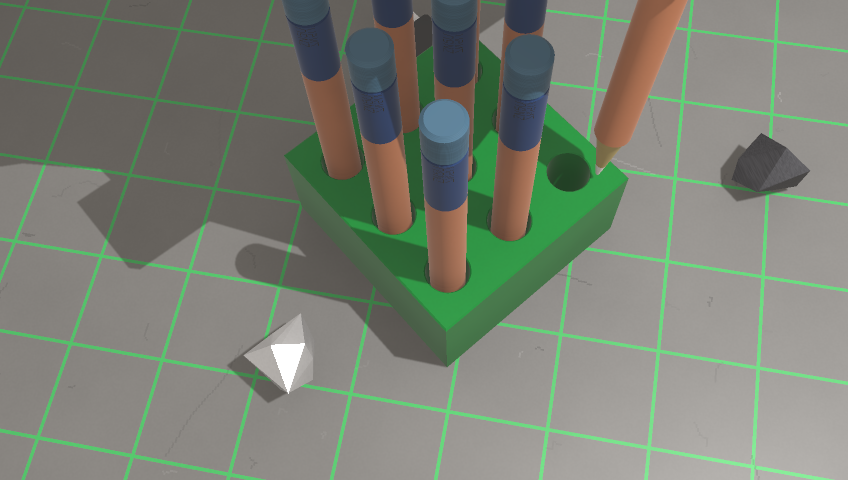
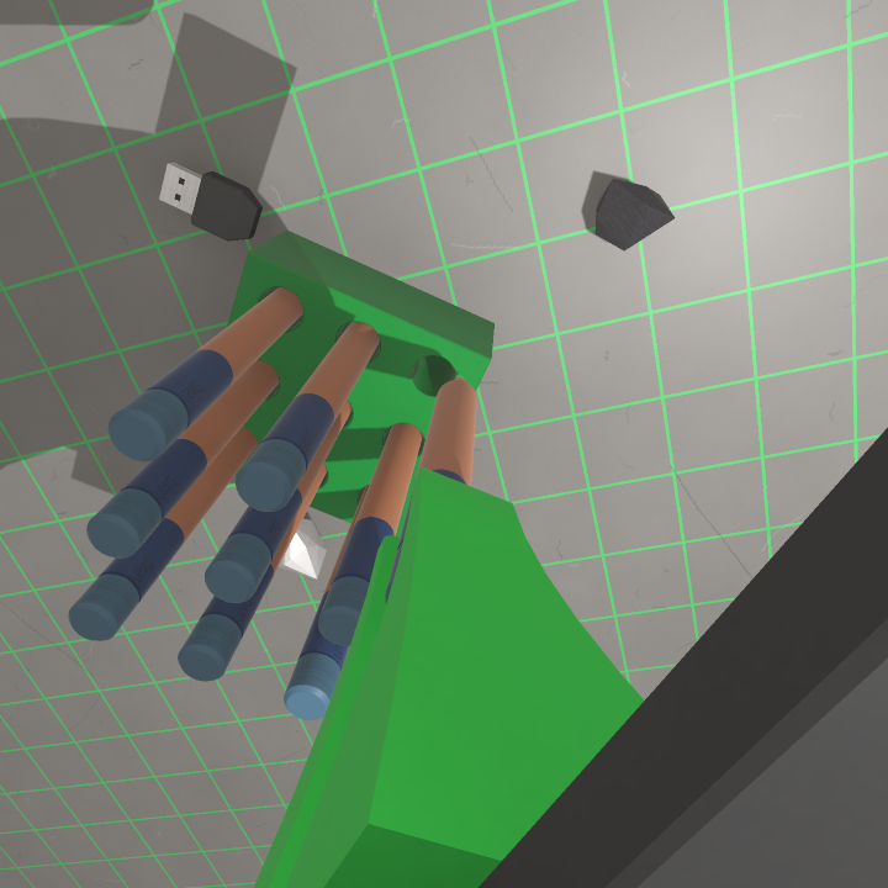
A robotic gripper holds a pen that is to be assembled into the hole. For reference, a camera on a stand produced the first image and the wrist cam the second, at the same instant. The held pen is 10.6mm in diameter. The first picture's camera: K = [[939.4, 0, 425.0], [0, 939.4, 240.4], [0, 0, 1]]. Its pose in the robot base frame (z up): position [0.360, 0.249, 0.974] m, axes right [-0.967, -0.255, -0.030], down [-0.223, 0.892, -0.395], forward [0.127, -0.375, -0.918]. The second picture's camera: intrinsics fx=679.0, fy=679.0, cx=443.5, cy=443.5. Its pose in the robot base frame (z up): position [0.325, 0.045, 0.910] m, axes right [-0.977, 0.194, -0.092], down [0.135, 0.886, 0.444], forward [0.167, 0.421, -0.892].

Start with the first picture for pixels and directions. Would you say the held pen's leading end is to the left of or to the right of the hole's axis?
Right

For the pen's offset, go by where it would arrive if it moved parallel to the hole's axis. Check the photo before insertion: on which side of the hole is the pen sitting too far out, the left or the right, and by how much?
The right, 8.5 mm

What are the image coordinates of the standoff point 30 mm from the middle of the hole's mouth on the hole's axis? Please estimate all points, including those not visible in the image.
(580, 120)

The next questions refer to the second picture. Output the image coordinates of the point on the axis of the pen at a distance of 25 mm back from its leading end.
(456, 402)

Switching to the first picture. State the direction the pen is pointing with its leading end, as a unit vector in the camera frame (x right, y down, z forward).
[-0.04, 0.46, 0.88]

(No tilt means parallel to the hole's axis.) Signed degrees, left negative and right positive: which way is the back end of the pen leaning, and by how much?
+2.3°

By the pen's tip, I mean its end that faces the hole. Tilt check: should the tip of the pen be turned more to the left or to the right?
right

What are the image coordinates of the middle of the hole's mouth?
(568, 171)

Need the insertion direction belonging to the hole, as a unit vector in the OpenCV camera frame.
[0.03, 0.39, 0.92]

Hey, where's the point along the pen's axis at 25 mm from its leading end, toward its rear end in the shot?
(615, 125)

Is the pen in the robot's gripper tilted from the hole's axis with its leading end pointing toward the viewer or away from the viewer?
Toward

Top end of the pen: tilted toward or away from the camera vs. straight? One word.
away

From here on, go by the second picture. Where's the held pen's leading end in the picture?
(460, 377)

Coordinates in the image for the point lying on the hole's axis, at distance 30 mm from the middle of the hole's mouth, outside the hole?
(421, 417)

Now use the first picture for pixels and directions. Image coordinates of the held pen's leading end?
(597, 173)

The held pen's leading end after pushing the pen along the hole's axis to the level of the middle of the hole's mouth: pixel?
(595, 178)

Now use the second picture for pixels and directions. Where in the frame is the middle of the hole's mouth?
(433, 376)

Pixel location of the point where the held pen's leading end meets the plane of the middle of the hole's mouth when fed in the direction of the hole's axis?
(461, 373)

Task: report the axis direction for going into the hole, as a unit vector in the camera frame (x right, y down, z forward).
[0.09, -0.44, 0.89]
